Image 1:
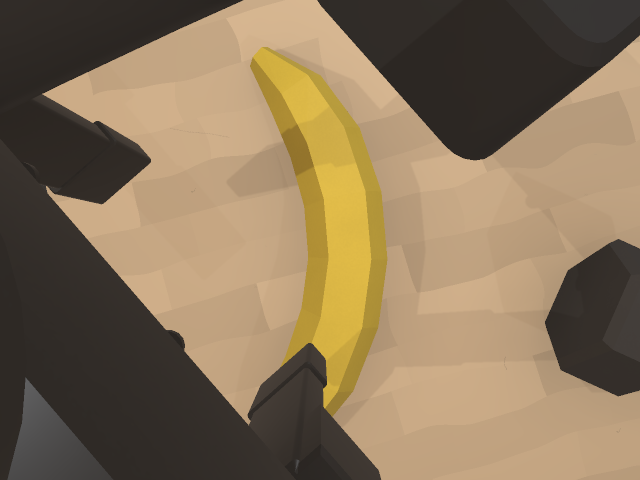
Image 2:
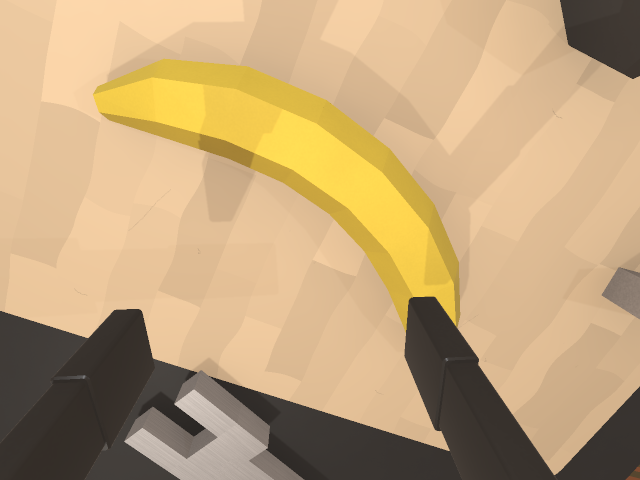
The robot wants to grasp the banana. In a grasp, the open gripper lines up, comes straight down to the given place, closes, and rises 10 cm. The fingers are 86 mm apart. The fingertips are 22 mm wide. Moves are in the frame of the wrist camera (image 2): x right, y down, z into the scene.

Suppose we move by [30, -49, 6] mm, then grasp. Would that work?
No
